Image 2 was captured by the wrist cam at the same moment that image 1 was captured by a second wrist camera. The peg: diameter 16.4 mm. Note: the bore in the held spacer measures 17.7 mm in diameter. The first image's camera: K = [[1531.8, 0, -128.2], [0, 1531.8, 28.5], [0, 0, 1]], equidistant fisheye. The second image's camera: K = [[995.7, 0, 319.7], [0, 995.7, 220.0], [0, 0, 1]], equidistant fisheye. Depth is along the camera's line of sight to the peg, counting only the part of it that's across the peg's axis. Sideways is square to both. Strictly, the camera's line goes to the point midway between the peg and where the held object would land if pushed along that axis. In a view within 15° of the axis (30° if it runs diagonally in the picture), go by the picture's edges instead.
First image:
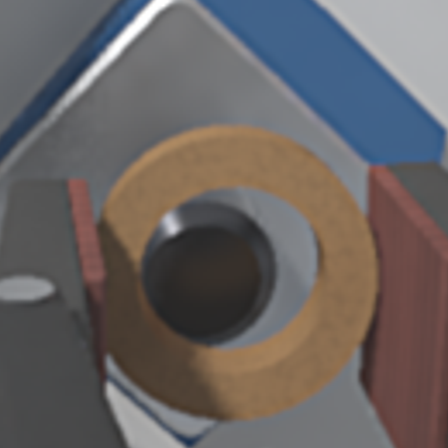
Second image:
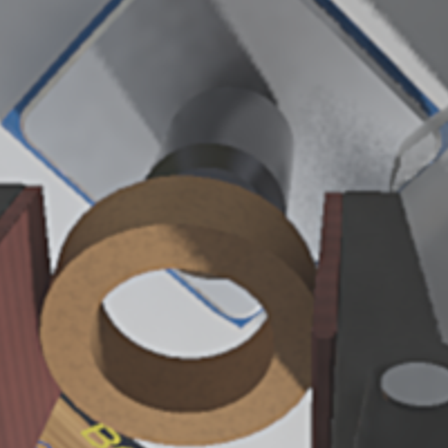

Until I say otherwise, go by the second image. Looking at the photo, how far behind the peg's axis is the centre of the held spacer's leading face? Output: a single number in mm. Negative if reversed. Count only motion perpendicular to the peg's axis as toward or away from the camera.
4.8

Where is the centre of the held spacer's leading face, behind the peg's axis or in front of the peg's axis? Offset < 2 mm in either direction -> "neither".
behind

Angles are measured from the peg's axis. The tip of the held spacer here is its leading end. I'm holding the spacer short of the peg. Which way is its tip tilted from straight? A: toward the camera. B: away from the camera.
A

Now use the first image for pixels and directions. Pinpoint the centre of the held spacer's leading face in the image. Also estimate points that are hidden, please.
[228, 262]

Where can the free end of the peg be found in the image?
[202, 282]

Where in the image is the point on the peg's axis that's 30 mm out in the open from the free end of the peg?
[241, 395]

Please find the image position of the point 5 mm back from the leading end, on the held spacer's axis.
[230, 272]

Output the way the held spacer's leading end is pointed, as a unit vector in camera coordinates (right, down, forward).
[0.18, -0.05, 0.98]

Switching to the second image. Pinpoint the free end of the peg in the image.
[209, 221]

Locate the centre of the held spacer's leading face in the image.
[186, 290]

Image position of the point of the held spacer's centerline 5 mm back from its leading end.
[183, 320]

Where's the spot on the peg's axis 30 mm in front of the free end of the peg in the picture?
[165, 380]

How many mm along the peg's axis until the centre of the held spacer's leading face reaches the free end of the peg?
7.2 mm

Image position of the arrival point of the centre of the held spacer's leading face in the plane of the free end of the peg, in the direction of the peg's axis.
[195, 258]

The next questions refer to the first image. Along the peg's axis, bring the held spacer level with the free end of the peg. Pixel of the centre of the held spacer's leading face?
[219, 240]
